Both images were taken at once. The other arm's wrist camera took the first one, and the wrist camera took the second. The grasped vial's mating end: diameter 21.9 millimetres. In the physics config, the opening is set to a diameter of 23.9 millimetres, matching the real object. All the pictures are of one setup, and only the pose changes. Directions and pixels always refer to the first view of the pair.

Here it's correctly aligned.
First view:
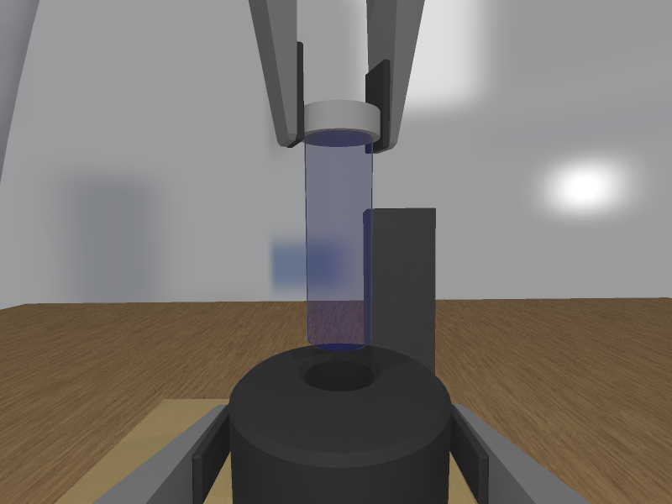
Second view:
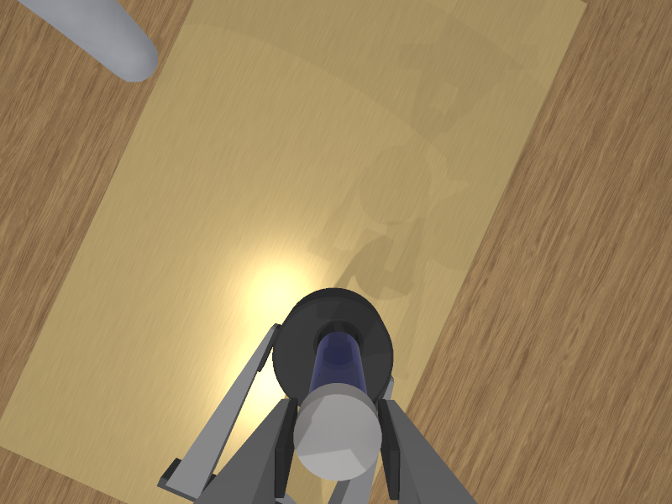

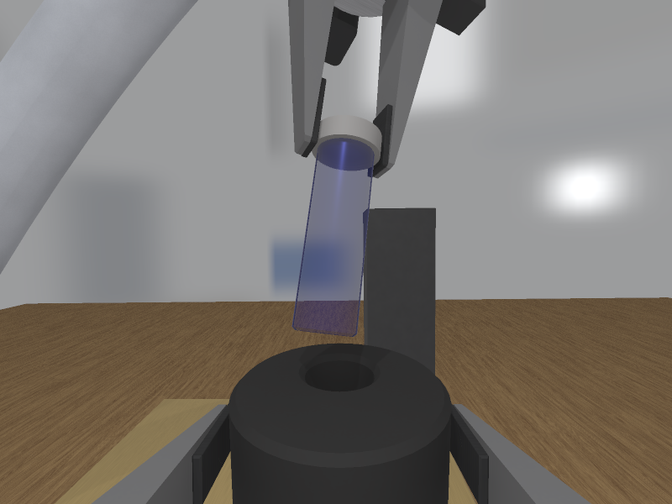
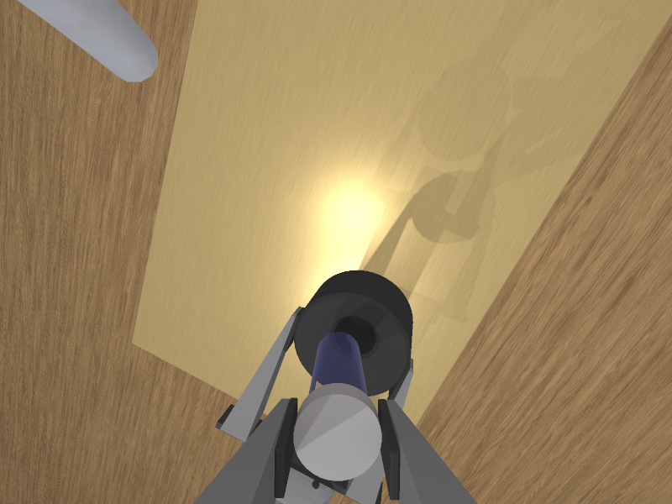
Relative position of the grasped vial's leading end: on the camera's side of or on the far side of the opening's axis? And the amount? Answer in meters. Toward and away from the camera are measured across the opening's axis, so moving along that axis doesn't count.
Camera's side, 0.0020 m

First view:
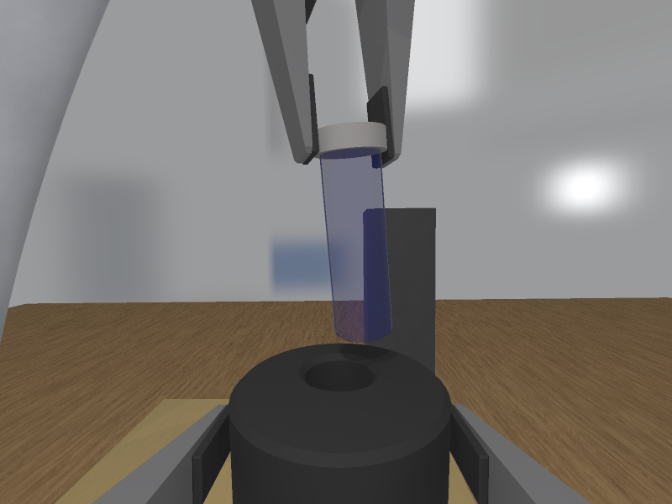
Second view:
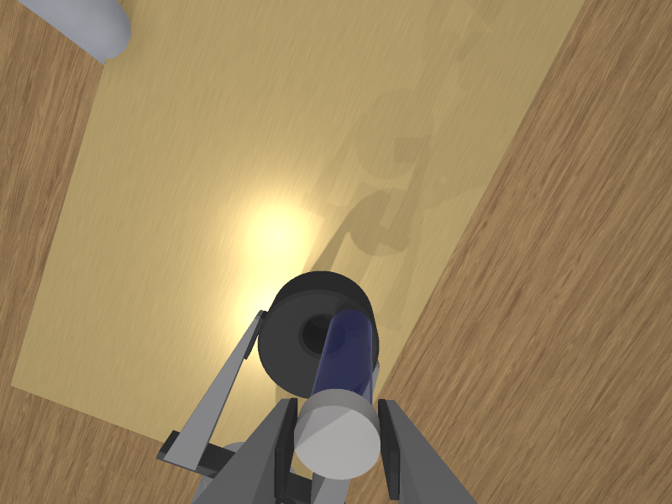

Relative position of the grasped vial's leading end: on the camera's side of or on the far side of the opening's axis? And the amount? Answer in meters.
Far side, 0.0146 m

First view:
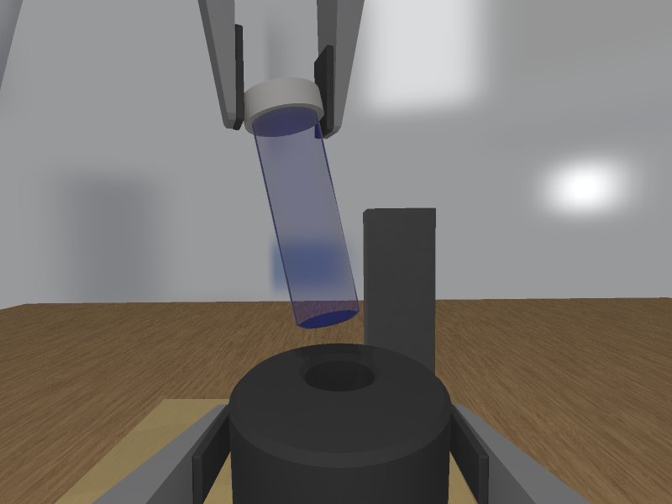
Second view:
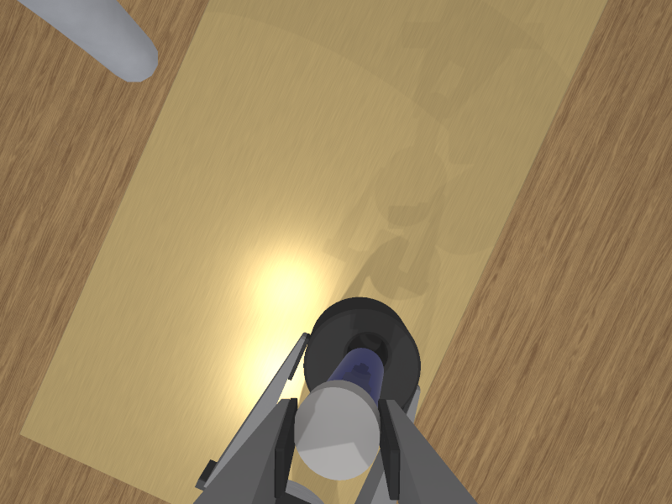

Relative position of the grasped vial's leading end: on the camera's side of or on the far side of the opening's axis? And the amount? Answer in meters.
Camera's side, 0.0014 m

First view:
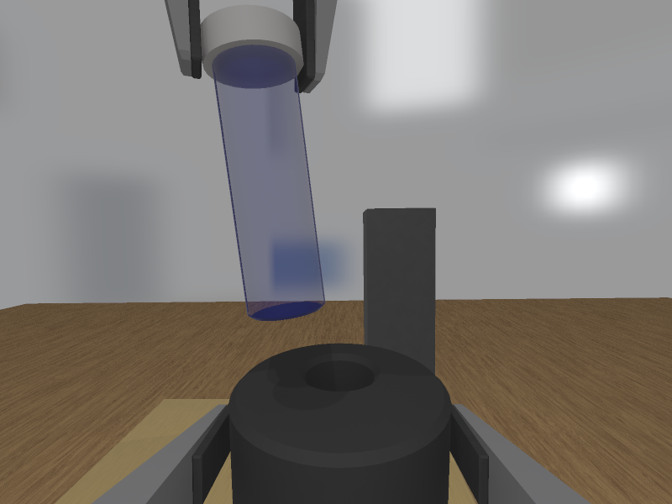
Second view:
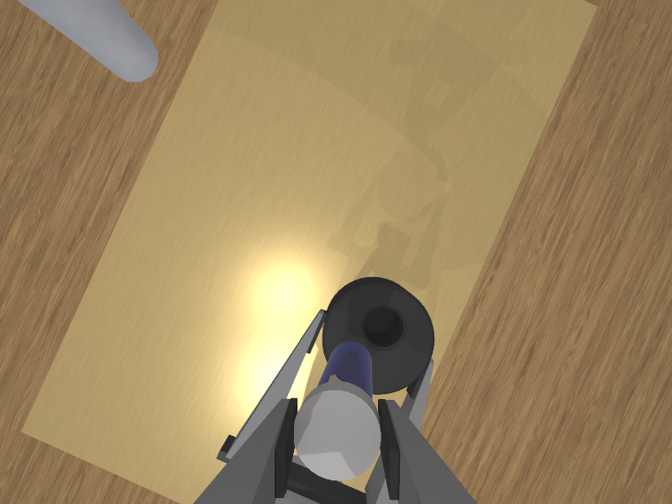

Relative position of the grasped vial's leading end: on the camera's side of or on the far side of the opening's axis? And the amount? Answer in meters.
Camera's side, 0.0169 m
